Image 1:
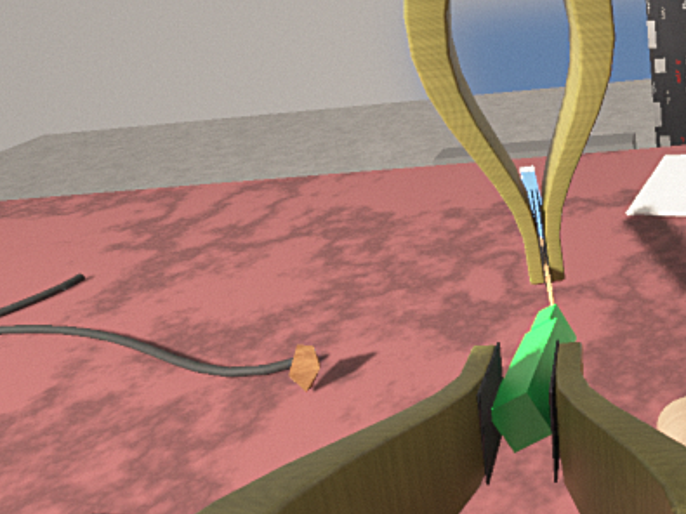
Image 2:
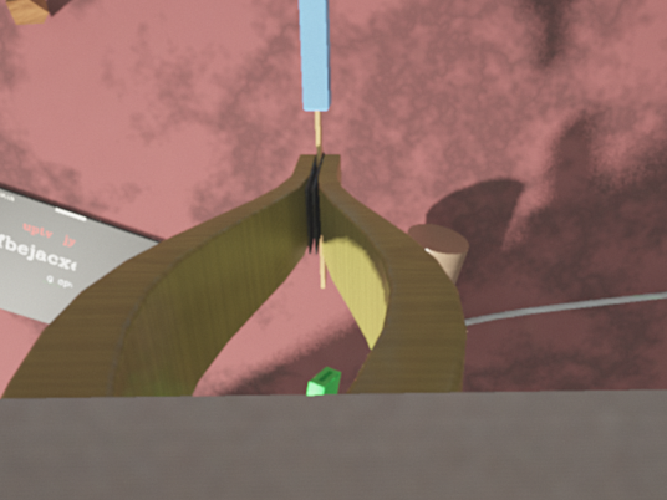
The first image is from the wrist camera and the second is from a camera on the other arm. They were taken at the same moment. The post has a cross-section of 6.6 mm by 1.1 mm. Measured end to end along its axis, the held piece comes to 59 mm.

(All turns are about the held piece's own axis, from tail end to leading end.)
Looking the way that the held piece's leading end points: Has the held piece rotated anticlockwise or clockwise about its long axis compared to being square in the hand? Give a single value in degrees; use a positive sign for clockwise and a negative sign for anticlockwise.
-28
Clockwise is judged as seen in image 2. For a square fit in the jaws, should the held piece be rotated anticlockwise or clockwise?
anticlockwise
